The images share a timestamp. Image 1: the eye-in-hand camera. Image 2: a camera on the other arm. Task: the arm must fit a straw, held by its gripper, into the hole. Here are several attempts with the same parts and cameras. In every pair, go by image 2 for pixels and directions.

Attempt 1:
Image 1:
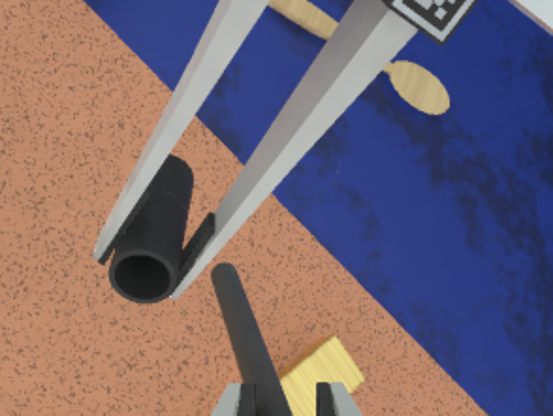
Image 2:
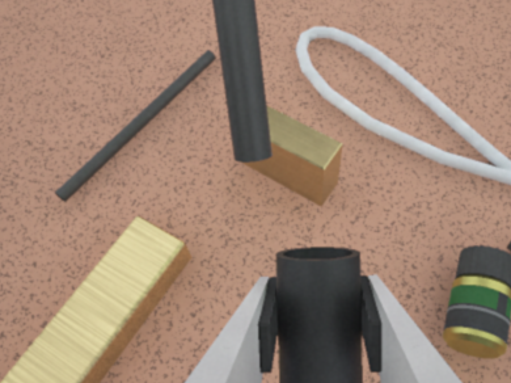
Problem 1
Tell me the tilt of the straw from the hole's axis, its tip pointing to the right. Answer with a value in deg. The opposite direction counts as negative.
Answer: 4.1
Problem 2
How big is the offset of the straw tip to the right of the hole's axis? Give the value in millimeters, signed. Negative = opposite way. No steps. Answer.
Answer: -12.0
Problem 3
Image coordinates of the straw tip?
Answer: (253, 156)
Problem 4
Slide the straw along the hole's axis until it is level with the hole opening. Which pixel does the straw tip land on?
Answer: (257, 281)

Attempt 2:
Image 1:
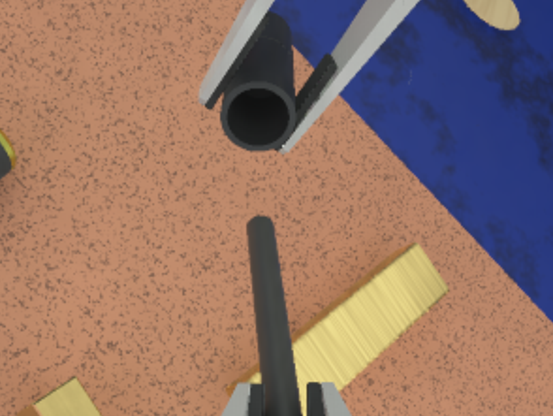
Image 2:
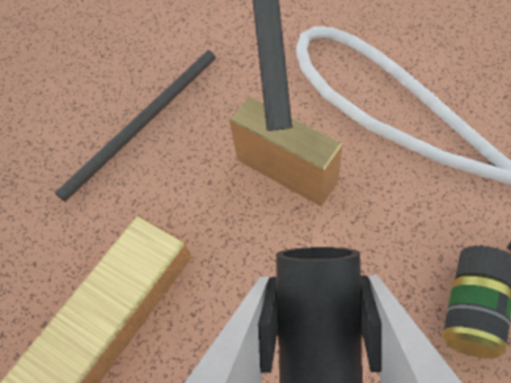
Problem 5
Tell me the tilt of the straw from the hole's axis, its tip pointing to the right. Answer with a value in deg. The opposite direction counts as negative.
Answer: 4.5
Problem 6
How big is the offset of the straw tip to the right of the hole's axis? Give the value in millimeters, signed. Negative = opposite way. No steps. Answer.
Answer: -8.2
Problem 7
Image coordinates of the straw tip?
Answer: (279, 129)
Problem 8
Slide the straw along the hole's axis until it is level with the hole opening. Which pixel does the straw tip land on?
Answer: (282, 246)
